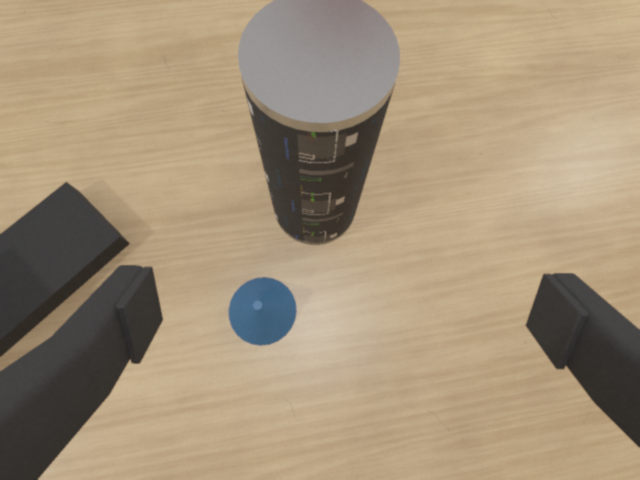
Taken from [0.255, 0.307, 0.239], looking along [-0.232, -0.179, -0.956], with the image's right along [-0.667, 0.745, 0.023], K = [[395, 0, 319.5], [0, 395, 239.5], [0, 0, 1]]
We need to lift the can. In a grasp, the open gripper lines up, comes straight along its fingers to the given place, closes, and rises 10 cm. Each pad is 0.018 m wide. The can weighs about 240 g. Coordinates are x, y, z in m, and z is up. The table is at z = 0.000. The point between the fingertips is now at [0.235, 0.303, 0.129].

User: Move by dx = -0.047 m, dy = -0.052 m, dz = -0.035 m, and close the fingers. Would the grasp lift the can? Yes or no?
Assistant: Yes

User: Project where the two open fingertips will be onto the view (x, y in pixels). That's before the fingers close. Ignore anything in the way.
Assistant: [191, 137] and [444, 143]
